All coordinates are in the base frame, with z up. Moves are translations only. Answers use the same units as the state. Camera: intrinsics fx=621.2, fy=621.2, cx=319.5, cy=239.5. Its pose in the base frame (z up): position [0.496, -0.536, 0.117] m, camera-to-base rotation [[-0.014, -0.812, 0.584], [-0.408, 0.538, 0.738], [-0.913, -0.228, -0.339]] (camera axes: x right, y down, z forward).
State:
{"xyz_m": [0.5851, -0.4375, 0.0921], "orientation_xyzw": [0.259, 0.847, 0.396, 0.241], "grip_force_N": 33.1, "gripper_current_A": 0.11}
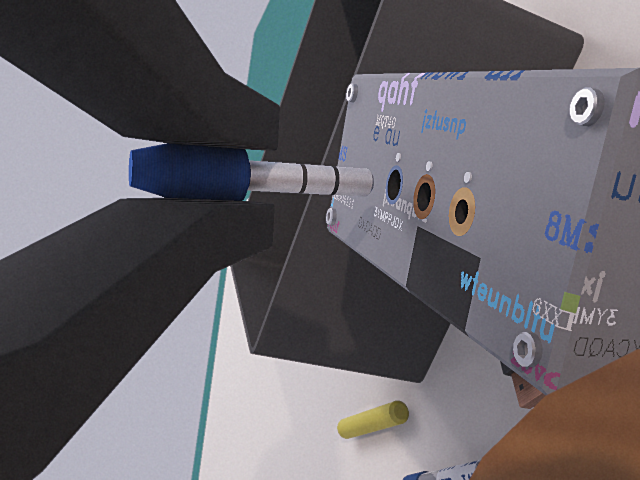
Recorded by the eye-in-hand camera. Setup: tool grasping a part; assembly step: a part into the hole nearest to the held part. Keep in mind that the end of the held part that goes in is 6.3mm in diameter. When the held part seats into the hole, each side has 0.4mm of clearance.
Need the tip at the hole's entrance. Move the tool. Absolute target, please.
[0.5855, -0.4387, 0.0863]
